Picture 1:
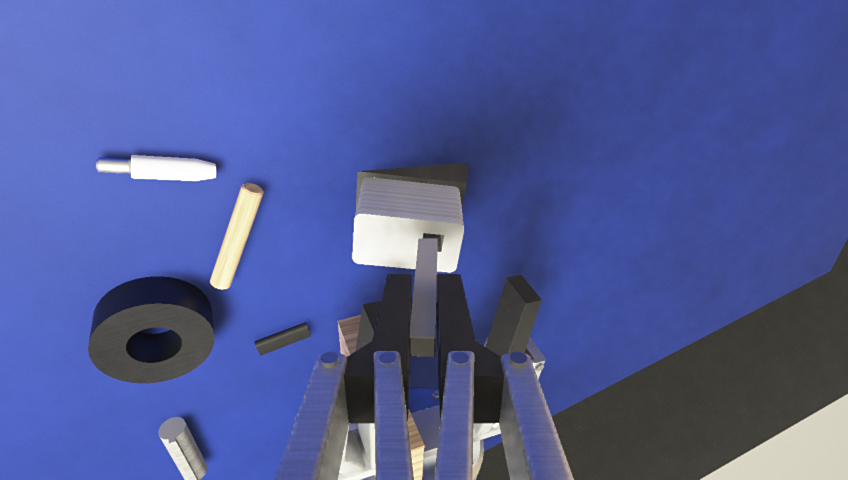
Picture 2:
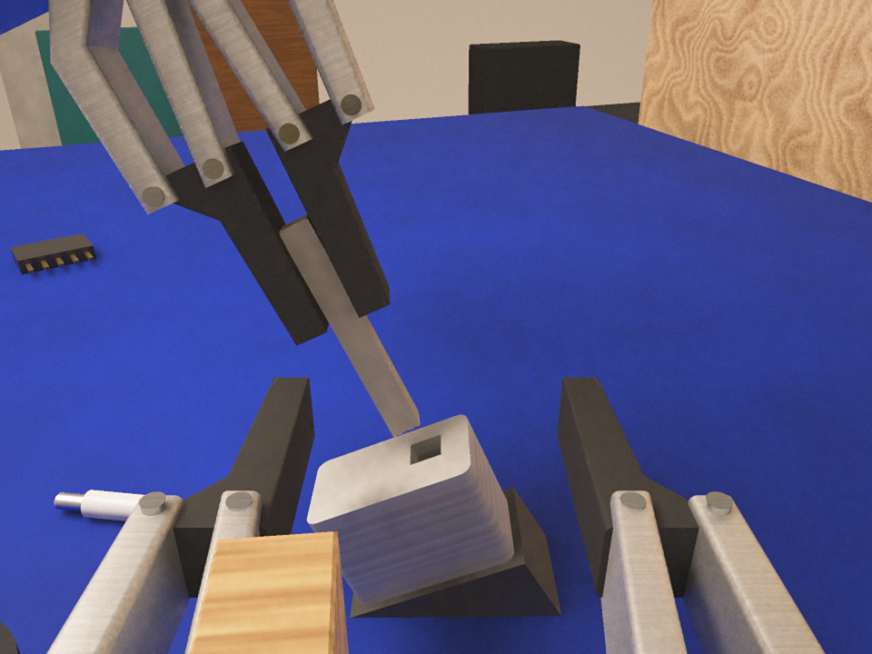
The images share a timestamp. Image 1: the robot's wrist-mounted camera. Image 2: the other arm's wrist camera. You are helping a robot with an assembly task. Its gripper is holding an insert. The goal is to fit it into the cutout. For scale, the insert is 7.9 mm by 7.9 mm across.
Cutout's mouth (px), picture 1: [432, 242]
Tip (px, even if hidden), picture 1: [428, 246]
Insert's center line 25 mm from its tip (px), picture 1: [426, 280]
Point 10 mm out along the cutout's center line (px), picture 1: [432, 256]
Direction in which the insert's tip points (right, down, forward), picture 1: [0.04, -0.49, 0.87]
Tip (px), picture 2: [406, 425]
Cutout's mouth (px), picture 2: [425, 449]
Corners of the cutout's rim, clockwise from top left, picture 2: [410, 444], [440, 434], [441, 454], [409, 465]
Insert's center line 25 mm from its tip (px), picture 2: [364, 347]
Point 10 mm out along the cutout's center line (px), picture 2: [410, 421]
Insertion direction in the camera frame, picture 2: [0.39, 0.82, 0.42]
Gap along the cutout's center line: 7.3 mm
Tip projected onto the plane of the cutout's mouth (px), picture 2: [417, 445]
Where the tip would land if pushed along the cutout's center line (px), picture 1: [427, 236]

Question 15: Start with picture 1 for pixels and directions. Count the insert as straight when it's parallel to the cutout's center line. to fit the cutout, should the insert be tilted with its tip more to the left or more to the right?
left

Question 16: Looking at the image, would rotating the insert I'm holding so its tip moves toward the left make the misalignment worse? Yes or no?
No

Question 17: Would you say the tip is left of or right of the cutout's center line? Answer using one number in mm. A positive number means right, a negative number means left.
-1.9

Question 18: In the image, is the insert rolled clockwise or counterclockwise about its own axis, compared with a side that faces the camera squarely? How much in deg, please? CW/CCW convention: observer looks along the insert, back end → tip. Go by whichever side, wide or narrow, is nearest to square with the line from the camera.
2° counterclockwise

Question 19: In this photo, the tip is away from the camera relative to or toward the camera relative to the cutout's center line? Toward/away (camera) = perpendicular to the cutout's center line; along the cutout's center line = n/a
Toward

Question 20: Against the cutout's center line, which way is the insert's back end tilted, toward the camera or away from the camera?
Toward

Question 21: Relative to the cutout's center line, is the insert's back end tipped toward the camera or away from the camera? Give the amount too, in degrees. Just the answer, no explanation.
6° toward

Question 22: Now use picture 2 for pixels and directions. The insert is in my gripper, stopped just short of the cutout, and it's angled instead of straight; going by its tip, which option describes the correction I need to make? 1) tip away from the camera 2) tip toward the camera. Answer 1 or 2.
1

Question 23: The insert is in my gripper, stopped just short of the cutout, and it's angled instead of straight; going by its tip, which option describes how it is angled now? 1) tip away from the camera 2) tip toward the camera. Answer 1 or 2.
2
